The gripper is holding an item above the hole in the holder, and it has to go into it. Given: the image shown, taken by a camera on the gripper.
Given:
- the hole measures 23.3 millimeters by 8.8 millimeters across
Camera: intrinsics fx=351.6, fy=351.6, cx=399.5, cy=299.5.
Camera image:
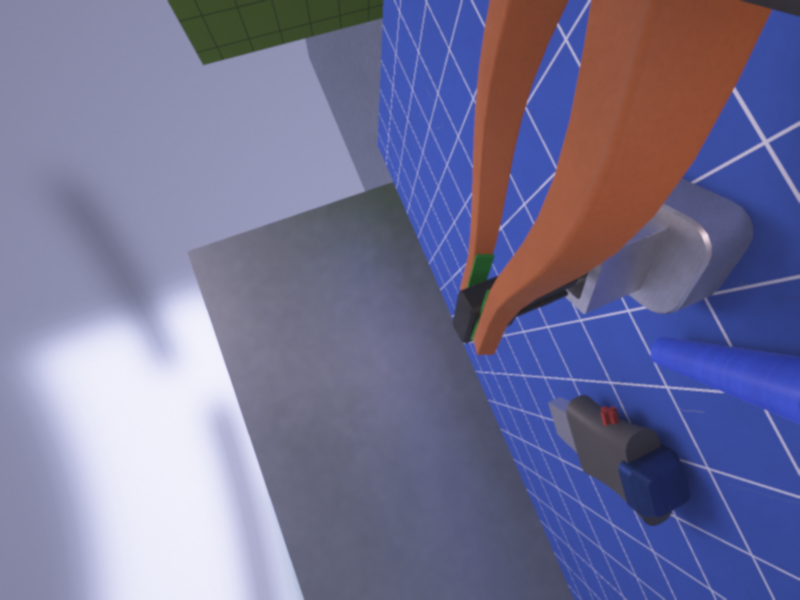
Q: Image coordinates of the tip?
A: [570, 274]

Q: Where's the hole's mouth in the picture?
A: [577, 272]

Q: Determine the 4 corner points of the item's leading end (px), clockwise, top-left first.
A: [574, 250], [588, 266], [566, 296], [555, 281]

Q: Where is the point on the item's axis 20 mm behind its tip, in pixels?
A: [522, 294]

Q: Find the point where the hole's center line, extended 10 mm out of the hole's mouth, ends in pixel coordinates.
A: [555, 282]

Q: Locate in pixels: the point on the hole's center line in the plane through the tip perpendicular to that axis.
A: [563, 278]

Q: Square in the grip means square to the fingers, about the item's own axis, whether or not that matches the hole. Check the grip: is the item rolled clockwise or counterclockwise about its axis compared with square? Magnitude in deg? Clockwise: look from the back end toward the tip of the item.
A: 12.7° clockwise

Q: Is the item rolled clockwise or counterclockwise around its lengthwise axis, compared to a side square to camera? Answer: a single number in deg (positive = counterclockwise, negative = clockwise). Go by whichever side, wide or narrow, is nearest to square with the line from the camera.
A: 20.9

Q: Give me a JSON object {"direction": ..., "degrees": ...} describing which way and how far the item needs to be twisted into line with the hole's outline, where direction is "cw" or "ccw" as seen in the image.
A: {"direction": "ccw", "degrees": 15.4}

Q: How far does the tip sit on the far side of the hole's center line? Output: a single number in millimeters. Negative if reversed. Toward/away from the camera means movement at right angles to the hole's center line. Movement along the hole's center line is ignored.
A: -4.8

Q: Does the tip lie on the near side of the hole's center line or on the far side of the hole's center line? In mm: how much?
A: 4.8 mm to the near side
